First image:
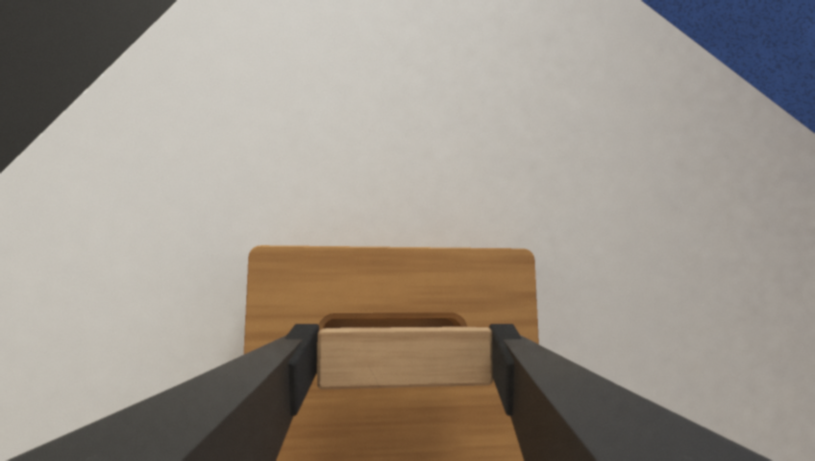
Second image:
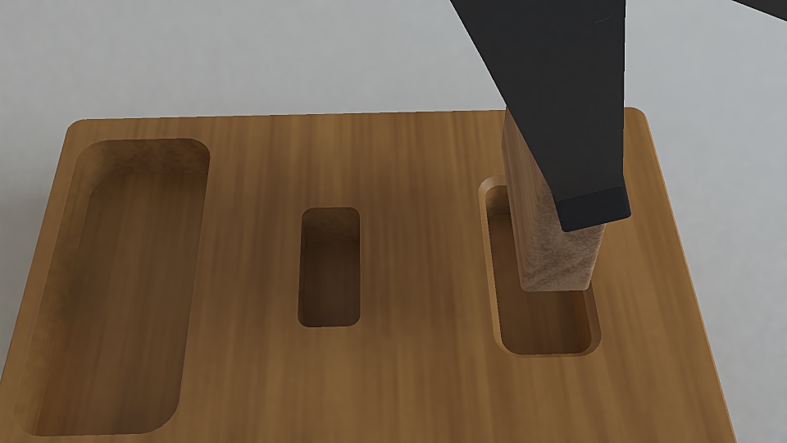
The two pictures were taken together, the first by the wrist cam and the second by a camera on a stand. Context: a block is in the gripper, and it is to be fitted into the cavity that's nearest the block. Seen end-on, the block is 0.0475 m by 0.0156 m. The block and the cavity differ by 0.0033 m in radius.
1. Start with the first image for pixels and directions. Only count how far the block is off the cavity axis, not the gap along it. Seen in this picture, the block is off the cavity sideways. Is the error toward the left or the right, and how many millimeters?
Toward the left, 1.7 mm

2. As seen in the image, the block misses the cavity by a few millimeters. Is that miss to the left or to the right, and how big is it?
To the left, 1.7 mm
